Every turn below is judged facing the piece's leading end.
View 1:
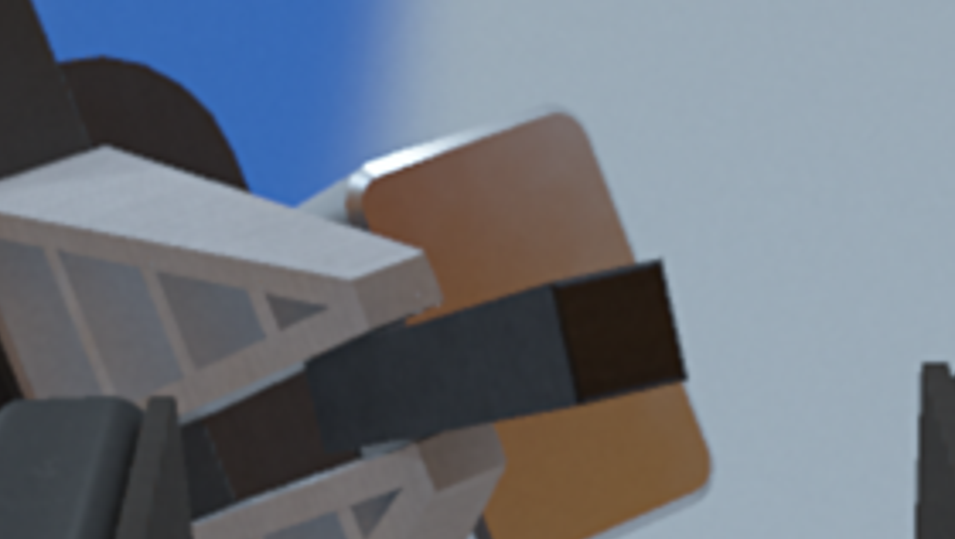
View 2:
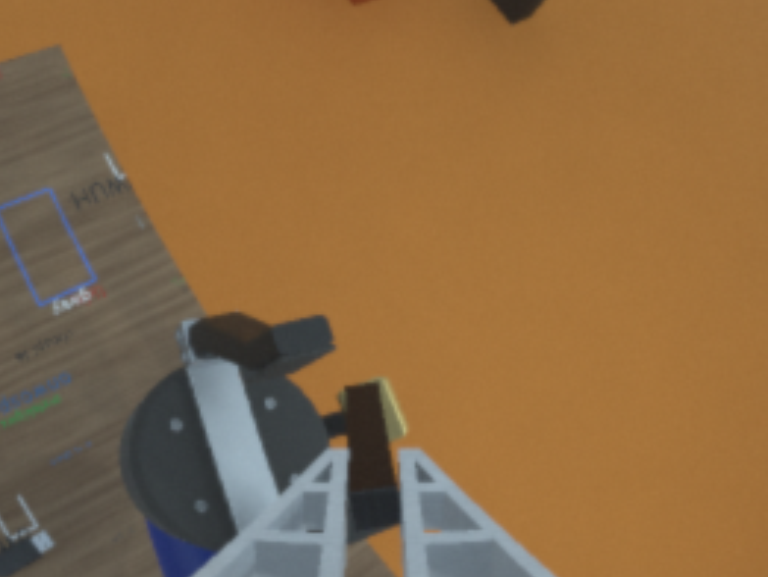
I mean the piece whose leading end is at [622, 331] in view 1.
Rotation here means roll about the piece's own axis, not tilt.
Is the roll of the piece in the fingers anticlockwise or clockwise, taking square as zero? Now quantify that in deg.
8° clockwise
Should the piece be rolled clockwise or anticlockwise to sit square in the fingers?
anticlockwise
